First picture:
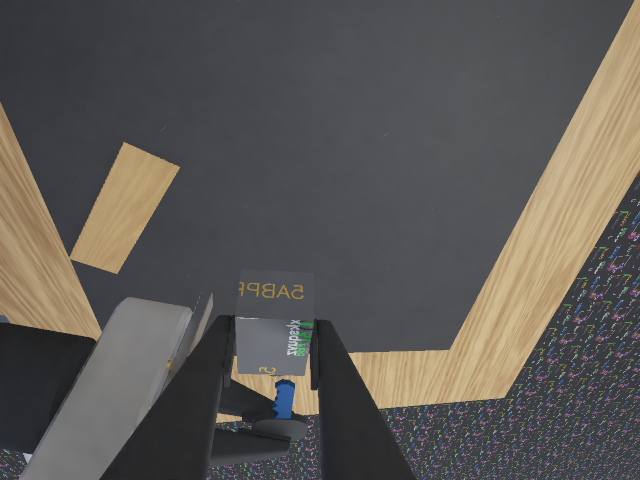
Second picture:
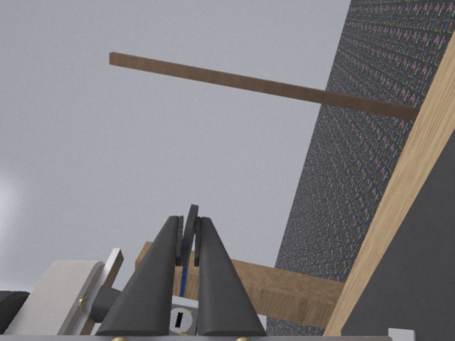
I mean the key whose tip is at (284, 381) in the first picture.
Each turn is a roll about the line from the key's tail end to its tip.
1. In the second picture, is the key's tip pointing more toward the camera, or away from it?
away
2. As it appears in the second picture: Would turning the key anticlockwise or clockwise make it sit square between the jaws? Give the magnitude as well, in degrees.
anticlockwise, 8°
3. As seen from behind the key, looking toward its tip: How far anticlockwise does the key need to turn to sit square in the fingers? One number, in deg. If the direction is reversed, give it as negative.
8
